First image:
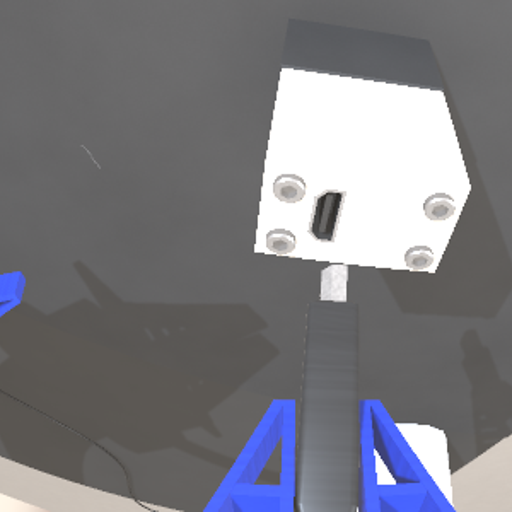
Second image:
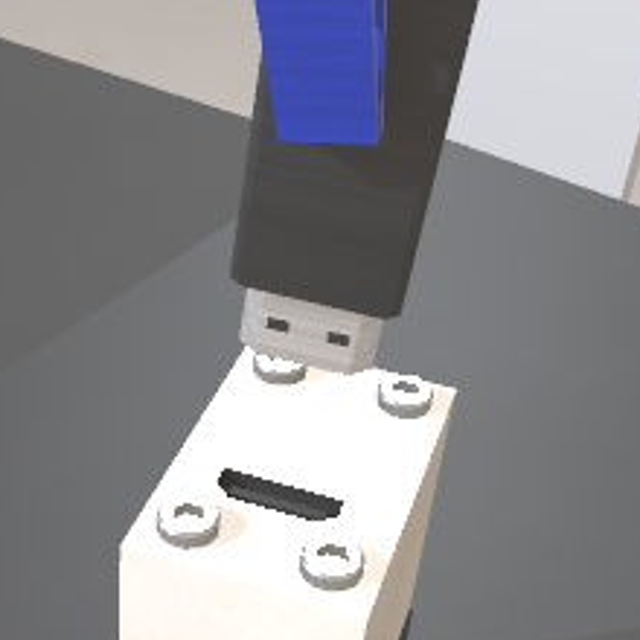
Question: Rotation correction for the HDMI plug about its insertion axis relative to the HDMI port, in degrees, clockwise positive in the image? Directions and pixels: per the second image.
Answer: +7
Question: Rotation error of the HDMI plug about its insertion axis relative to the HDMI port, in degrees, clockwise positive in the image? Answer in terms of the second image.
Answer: -7
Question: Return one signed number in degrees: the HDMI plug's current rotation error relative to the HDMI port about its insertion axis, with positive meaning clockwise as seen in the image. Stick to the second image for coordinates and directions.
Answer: -7
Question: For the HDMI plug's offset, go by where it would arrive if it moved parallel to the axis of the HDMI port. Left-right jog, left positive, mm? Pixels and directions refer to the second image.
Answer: 1 mm
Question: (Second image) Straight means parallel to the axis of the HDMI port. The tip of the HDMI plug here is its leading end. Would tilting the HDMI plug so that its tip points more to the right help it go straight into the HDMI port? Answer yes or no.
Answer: yes
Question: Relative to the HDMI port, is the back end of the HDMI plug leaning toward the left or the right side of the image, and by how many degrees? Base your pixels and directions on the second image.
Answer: Toward the right side, 3 degrees
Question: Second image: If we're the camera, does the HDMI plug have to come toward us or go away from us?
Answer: toward us
